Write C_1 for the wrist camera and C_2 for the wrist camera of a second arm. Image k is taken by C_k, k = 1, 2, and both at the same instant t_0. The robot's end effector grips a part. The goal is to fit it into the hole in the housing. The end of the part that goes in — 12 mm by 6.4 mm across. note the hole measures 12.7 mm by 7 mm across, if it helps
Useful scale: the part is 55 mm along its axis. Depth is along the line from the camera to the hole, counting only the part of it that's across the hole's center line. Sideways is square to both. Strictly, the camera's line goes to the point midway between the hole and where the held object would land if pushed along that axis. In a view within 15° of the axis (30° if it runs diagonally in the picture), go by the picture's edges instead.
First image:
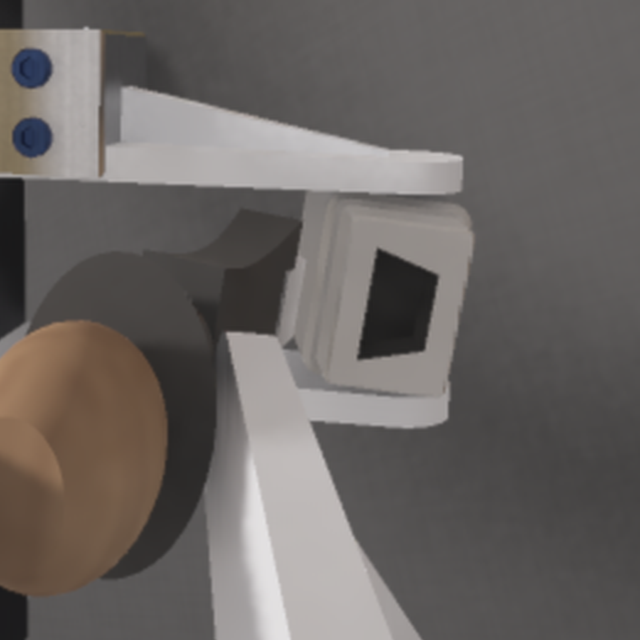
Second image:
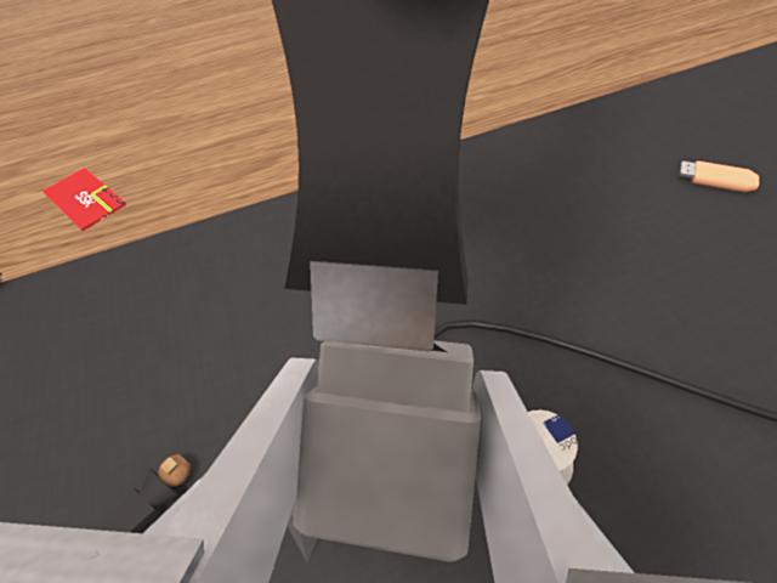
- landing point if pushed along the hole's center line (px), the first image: (267, 282)
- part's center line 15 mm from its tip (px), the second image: (380, 186)
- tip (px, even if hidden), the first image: (270, 290)
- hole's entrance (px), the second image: (401, 343)
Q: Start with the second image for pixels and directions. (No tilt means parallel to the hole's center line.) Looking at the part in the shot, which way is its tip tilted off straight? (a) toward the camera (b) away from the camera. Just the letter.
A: b
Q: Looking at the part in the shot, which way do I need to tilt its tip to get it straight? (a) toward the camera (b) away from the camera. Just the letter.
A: a
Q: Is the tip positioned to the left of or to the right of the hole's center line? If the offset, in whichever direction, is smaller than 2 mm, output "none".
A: left
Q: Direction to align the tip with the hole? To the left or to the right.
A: right
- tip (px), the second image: (378, 332)
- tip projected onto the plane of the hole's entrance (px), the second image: (376, 360)
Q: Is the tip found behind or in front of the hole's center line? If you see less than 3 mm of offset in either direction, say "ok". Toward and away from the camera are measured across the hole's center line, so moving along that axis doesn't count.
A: in front
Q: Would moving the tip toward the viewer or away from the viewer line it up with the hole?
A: away
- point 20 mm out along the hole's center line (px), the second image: (415, 193)
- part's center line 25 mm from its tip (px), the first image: (193, 351)
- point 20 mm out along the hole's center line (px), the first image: (451, 376)
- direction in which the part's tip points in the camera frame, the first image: [0.38, -0.11, 0.92]
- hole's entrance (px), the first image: (399, 309)
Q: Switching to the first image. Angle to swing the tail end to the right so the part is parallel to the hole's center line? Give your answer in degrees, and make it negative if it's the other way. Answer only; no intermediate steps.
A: 14.9
